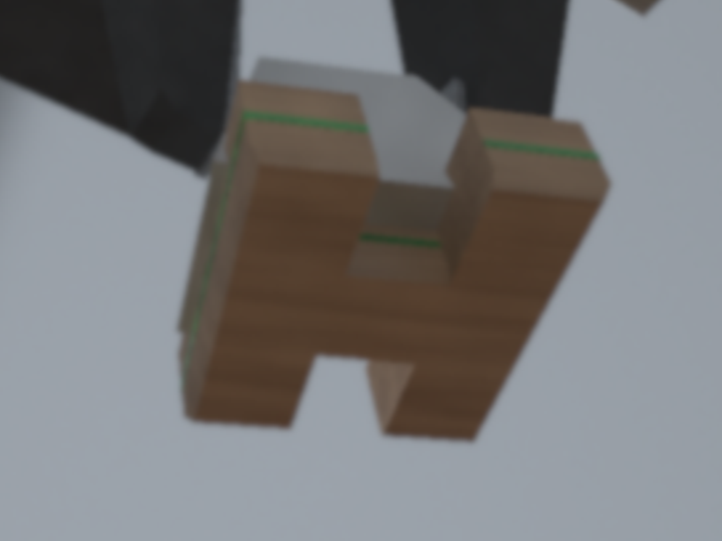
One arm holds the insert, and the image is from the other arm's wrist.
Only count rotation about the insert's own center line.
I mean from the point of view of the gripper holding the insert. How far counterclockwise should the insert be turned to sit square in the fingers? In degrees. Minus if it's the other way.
17.9
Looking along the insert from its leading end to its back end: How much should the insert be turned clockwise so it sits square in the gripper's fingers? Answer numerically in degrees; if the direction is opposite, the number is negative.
17.9
